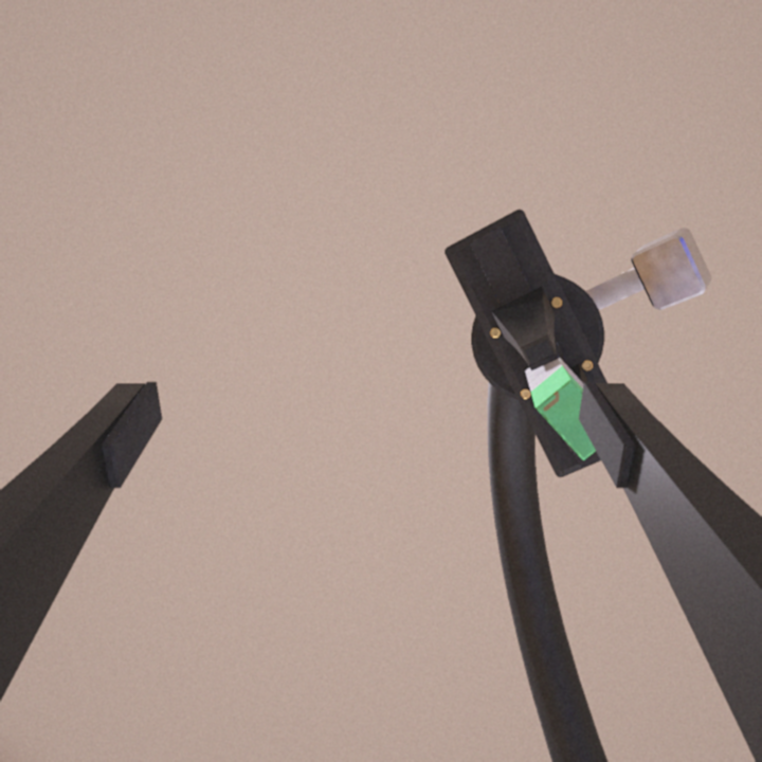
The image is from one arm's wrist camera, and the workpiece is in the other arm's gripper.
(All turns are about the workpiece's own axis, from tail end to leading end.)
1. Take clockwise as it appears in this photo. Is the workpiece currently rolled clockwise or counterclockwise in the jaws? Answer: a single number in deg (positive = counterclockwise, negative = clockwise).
+15

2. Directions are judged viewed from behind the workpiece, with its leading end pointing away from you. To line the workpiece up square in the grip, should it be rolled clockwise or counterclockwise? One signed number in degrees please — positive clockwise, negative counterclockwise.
-15

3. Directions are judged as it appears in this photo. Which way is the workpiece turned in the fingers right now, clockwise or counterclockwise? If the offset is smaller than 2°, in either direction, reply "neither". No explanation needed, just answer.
Counterclockwise
